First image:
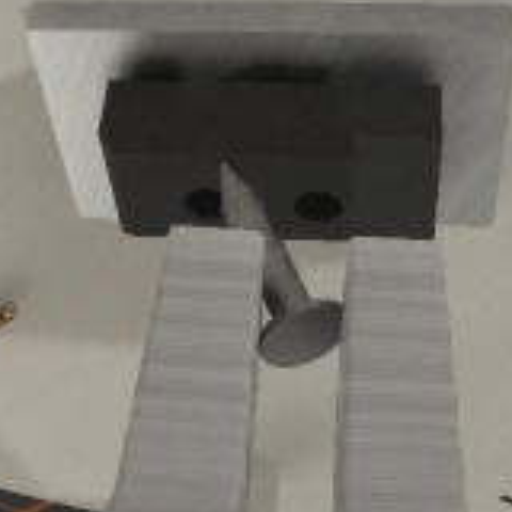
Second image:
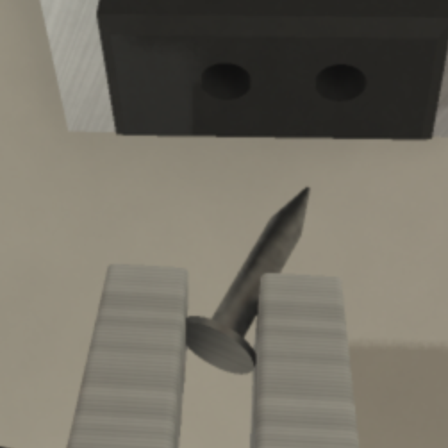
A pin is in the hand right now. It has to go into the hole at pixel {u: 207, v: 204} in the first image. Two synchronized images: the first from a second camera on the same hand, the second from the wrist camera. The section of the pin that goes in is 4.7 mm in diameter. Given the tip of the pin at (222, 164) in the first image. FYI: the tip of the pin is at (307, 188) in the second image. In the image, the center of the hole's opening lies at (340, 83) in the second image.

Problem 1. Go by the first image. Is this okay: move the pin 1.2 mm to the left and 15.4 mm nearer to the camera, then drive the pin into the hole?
No. That move goes the wrong way. Tilt the pin's tail end 24 degrees to the left and 8 degrees further from the camera, pivoting on its leading end. Move the pin 1.2 mm to the left and 15.4 mm further from the camera. Then push it straight in.
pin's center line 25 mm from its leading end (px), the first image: (299, 325)
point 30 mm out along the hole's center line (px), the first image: (184, 408)
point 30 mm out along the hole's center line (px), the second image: (346, 279)
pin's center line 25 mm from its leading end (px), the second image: (222, 337)
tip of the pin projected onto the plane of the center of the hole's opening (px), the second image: (307, 160)
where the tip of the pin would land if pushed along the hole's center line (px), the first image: (226, 132)
